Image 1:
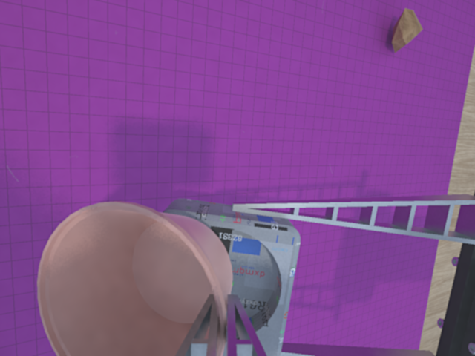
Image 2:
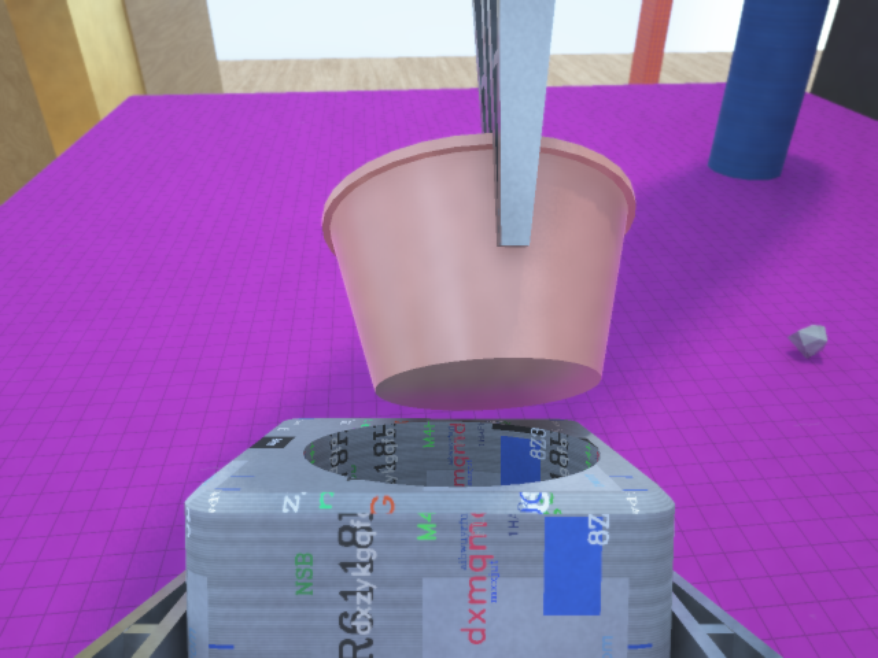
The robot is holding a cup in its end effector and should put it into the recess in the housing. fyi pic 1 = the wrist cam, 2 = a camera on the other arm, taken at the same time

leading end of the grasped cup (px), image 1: (179,270)
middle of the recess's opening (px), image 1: (222,286)
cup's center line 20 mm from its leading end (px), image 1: (149,291)
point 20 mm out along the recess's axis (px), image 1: (221,310)
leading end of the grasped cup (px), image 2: (487,388)
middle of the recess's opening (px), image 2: (451,447)
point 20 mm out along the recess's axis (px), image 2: (452,323)
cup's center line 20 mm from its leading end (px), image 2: (480,289)
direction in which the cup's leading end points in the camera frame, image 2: [0.04, 0.96, -0.29]
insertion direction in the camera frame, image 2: [-0.01, 1.00, 0.06]
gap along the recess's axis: 7 mm
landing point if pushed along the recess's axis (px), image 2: (486,427)
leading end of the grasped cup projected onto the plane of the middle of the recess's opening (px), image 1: (182,263)
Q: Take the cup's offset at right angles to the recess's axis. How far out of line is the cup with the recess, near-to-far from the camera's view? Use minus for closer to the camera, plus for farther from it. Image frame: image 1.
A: -6 mm
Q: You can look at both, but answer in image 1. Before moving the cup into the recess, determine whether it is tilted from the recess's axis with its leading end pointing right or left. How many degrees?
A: 20 degrees right
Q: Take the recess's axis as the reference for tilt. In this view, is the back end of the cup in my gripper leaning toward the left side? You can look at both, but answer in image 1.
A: Yes
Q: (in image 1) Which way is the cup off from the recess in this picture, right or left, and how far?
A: Left, 17 mm
